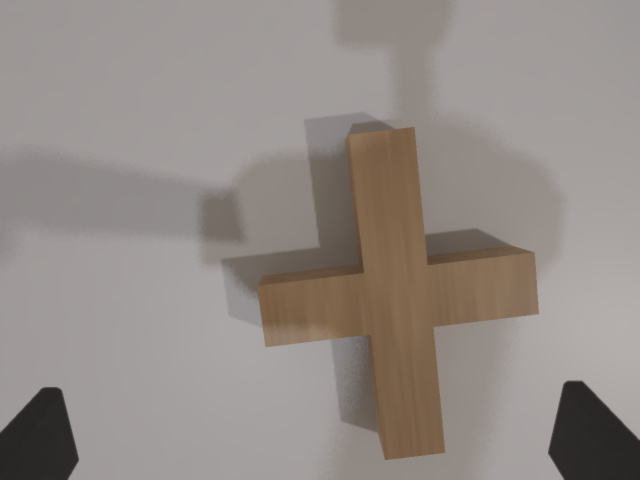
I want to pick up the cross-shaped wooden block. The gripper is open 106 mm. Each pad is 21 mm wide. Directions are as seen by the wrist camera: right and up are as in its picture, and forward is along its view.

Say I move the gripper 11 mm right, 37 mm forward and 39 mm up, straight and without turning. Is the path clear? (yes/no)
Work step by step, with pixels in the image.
Path of the gripper's tip: [314, 422] to [354, 243]
Height above the table: 108 mm to 67 mm
Nothing is in the way.
Answer: yes
